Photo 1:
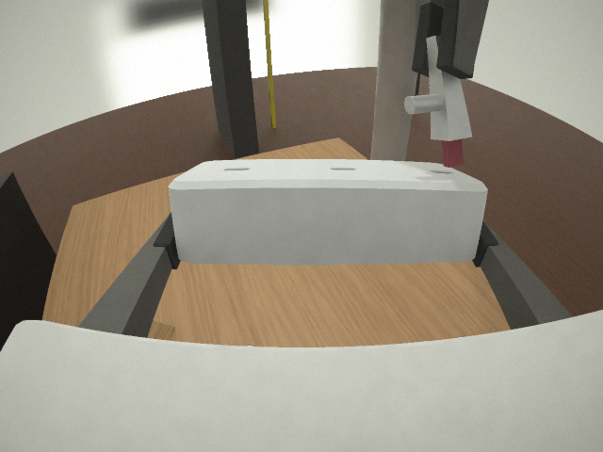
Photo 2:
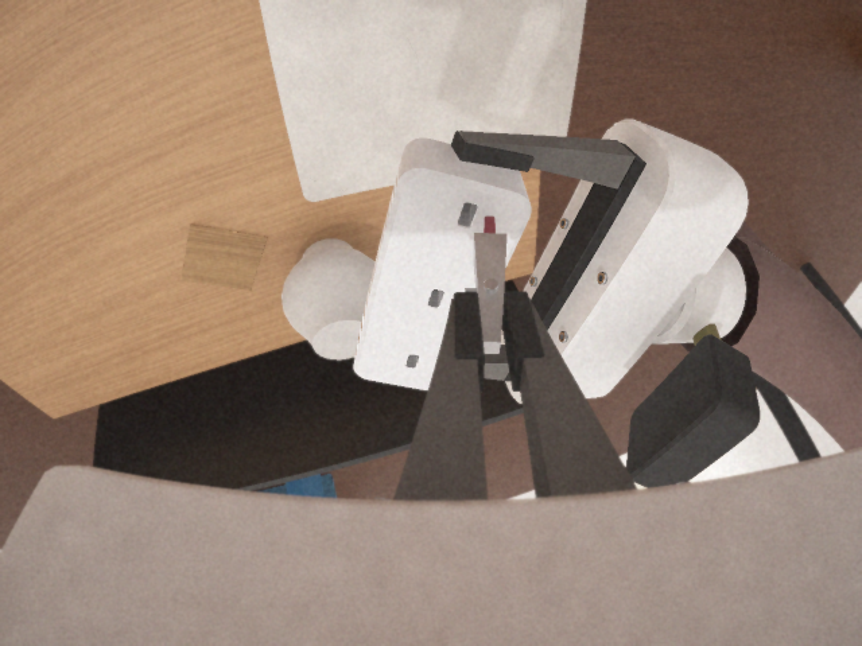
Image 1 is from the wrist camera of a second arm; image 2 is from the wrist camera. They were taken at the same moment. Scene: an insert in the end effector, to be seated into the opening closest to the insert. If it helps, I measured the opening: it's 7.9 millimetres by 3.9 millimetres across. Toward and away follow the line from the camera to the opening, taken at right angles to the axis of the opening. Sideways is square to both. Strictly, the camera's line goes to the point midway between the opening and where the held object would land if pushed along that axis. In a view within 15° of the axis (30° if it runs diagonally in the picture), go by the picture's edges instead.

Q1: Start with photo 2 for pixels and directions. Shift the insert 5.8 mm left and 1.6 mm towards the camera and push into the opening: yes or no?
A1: No. Swing the insert's tail end 5° right and 10° towards the camera, pivoting on its tip. Twist it 18° clockwise, as seen from its tail end. Then make that move, and push it straight in.
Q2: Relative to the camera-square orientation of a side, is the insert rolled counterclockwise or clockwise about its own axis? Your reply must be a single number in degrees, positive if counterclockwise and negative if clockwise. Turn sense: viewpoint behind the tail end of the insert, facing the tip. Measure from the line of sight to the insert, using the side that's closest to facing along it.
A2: -3
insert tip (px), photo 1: [453, 165]
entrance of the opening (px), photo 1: [442, 172]
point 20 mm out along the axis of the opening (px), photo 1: [447, 112]
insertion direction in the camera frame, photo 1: [0.00, 0.94, 0.35]
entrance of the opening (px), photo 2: [467, 215]
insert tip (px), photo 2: [489, 224]
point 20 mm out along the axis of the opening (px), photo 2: [470, 257]
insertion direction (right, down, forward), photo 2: [0.02, -0.71, 0.70]
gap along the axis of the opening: 3.5 mm
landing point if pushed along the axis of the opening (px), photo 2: [488, 218]
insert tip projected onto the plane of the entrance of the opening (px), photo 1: [452, 176]
